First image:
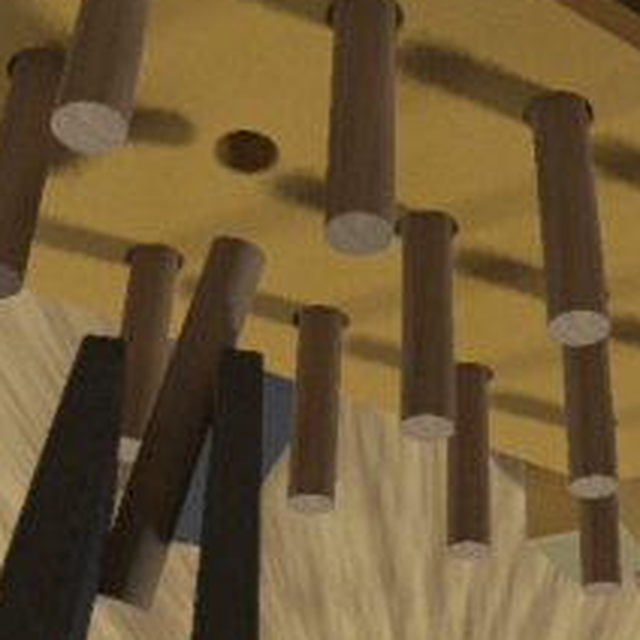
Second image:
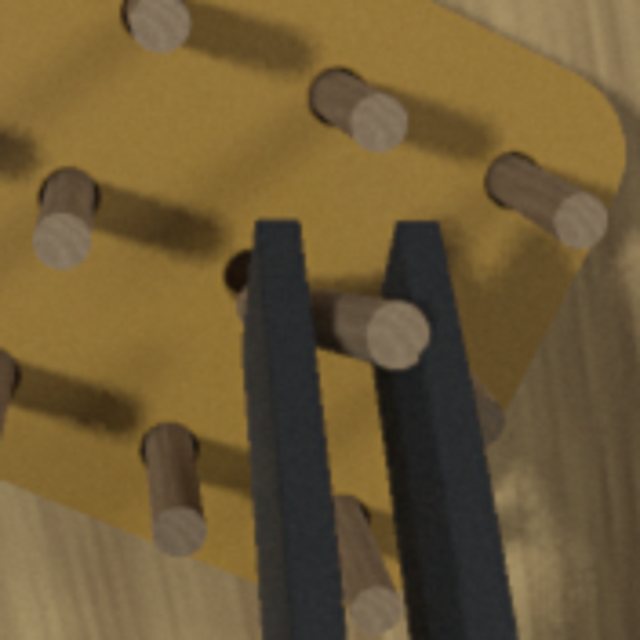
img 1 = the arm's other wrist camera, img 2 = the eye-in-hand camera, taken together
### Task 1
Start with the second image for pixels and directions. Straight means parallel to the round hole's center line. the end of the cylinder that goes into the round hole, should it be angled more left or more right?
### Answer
right
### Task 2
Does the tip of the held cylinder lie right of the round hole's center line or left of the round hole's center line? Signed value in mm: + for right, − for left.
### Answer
0
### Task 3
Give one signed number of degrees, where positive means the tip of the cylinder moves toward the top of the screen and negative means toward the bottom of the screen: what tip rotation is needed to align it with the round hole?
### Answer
10
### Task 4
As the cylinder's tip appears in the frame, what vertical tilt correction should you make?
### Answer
Tip tilted up
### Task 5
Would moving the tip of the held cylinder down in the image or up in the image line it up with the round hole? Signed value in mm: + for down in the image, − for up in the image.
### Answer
0
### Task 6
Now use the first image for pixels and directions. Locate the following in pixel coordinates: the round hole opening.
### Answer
(245, 153)
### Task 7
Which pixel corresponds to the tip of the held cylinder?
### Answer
(238, 251)
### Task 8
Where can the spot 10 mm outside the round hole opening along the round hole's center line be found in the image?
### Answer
(238, 227)
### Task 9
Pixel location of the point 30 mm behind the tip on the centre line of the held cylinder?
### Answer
(142, 531)
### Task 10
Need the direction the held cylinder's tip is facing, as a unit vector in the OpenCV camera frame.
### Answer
[0.29, -0.91, 0.31]
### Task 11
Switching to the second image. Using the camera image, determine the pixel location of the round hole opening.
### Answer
(252, 277)
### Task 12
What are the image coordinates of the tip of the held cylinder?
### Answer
(261, 306)
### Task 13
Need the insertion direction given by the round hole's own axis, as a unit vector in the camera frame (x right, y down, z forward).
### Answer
[0.00, -0.26, 0.97]
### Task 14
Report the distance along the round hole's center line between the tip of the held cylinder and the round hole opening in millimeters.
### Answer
13 mm
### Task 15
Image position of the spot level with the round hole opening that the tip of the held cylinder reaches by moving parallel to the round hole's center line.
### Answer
(250, 280)
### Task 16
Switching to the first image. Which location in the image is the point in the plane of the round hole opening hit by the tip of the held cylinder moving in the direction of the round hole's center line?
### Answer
(248, 152)
